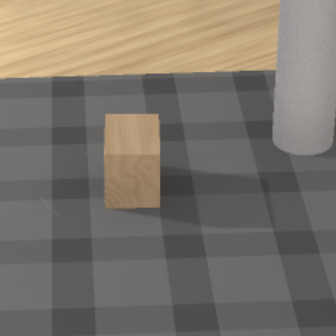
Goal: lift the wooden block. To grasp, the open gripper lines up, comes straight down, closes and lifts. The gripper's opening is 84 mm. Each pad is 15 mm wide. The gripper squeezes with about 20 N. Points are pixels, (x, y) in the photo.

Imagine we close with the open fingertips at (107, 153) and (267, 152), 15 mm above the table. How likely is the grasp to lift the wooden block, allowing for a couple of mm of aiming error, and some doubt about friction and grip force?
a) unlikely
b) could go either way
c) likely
b
